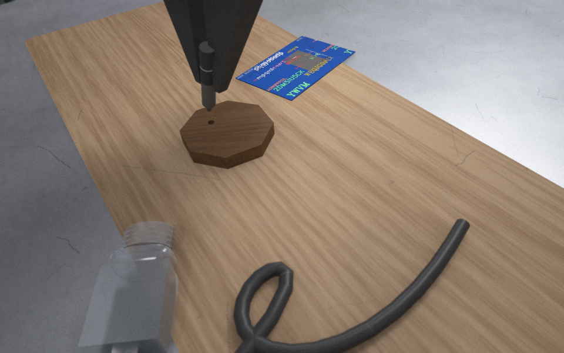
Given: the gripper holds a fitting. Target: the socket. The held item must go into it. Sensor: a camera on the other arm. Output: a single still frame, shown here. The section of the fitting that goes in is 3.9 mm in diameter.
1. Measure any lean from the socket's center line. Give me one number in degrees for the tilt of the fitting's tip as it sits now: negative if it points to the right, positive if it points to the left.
+6.6°
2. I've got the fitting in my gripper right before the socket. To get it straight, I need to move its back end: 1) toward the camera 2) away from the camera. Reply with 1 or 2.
2
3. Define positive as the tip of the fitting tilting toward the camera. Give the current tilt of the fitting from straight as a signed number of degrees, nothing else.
-19.1
